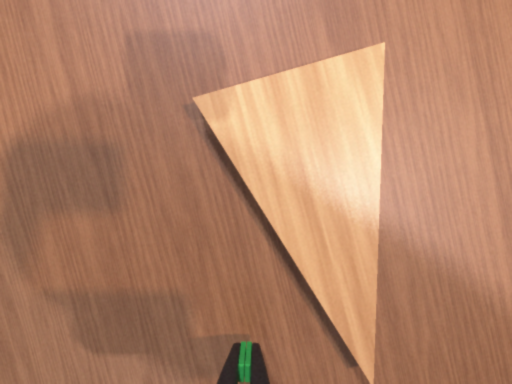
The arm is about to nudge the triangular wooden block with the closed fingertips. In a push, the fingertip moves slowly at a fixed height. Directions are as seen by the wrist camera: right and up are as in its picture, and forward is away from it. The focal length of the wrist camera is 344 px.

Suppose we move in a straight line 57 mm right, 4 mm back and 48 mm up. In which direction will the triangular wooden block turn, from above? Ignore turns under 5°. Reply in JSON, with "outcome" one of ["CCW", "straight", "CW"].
{"outcome": "CCW"}

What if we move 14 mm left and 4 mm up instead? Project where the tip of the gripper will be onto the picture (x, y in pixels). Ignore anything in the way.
(210, 338)

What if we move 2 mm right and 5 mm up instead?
(251, 335)

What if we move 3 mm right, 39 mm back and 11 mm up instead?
(254, 373)
